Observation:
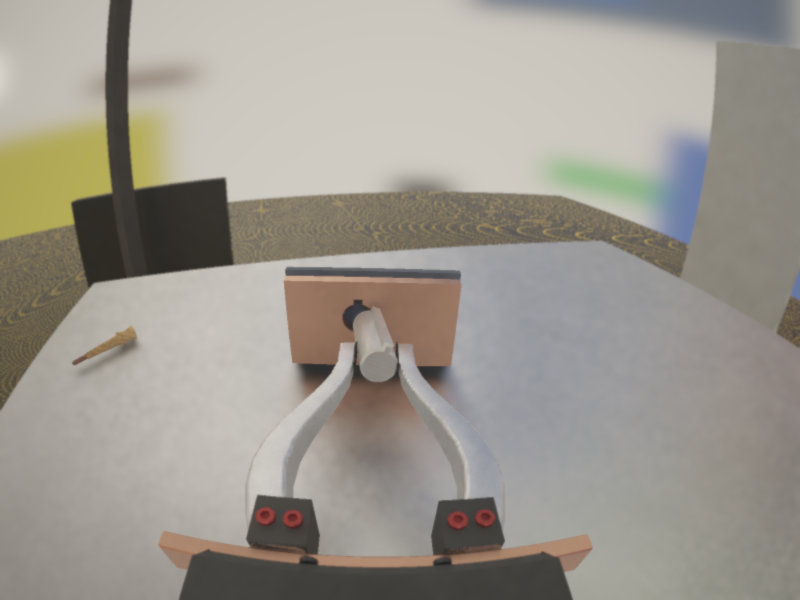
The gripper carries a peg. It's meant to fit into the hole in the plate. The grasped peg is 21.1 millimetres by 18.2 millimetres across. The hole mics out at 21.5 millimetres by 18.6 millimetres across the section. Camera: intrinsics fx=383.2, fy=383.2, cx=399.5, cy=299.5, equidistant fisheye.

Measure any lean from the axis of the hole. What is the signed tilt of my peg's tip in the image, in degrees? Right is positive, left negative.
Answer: -6°
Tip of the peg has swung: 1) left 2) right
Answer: 1
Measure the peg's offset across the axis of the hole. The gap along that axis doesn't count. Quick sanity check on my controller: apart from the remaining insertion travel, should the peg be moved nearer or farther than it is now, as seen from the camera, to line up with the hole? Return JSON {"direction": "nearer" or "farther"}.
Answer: {"direction": "nearer"}
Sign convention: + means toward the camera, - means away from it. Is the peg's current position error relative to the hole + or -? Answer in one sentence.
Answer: The error is -.
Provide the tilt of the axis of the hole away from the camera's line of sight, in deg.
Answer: 29 degrees
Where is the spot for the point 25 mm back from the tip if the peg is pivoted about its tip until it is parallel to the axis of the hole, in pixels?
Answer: [366, 346]
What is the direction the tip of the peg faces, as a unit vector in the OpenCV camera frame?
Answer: [-0.17, -0.30, 0.94]
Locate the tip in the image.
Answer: [367, 324]
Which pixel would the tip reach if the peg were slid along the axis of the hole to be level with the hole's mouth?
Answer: [368, 322]
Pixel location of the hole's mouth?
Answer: [358, 318]
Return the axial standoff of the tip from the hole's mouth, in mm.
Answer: 2.2 mm
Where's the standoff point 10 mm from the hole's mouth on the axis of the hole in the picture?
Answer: [357, 326]
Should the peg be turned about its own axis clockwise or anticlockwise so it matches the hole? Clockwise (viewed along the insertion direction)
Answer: anticlockwise
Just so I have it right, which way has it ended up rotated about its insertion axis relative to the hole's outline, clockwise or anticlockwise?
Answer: Clockwise
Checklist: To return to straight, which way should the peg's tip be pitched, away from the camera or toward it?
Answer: The tip should be pitched 9° toward the camera.
